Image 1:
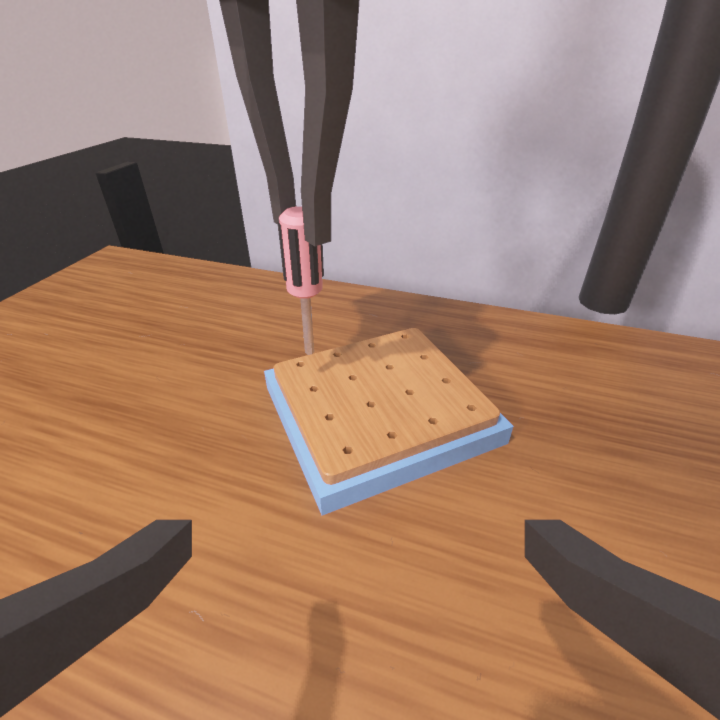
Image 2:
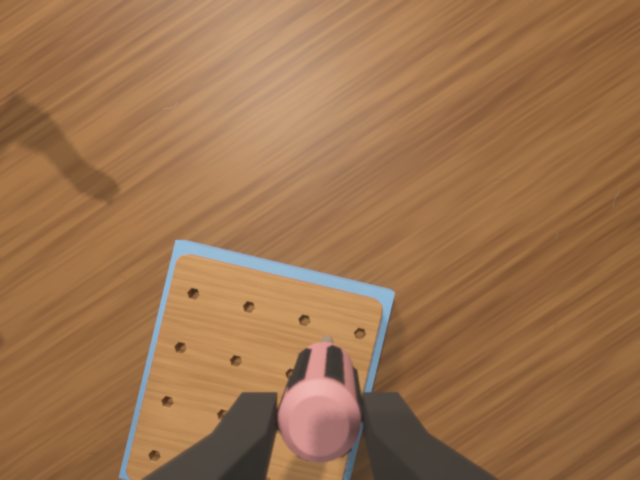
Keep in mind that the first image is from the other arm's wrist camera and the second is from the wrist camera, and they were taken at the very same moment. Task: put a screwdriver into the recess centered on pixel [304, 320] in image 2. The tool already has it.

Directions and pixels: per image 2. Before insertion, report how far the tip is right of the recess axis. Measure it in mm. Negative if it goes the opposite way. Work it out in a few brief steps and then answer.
Tip at (327, 341), recess at (304, 320)
Gap along the axis ≈ 20.7 mm
Pushed straight in, it lands at (326, 331)
Its miss has a component of 22.1 px right
Scale that way ≈ 1.97 px/mm
Offset = 22.1 / 1.97 = 11.2 mm
Answer: +11.2

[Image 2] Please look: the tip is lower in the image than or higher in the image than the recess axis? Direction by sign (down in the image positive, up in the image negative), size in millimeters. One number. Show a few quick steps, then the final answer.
Tip at (327, 341), recess at (304, 320)
Gap along the axis ≈ 20.7 mm
Pushed straight in, it lands at (326, 331)
Its miss has a component of 11.0 px down in the image
Scale that way ≈ 1.97 px/mm
Offset = 11.0 / 1.97 = 5.6 mm
Answer: +5.6

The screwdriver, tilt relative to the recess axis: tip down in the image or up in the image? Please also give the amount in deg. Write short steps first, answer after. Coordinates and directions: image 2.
Tip at (327, 341)
50 mm back along its center line: (324, 373)
If it were straight, that would be at (329, 374)
The difference has a component of 1.3 px up in the image
At about 2.89 px/mm, that's 1.3 / 2.89 = 0.4 mm
Its rear end leans asin(0.4 / 50) = 0° that way
Answer: 0°

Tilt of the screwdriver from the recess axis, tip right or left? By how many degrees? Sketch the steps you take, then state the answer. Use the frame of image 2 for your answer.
Tip at (327, 341)
50 mm back along its center line: (324, 373)
If it were straight, that would be at (329, 374)
The difference has a component of 5.6 px left
At about 2.89 px/mm, that's 5.6 / 2.89 = 1.9 mm
Its rear end leans asin(1.9 / 50) = 2° that way, so its tip points right
Answer: 2° right
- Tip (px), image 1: (309, 352)
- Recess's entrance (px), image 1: (314, 388)
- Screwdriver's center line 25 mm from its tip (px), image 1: (307, 321)
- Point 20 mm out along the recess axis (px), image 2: (302, 328)
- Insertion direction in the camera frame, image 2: [0.00, 0.00, 1.00]
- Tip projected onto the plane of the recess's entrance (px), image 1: (311, 376)

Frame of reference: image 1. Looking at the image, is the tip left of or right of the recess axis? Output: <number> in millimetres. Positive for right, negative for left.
-0.7
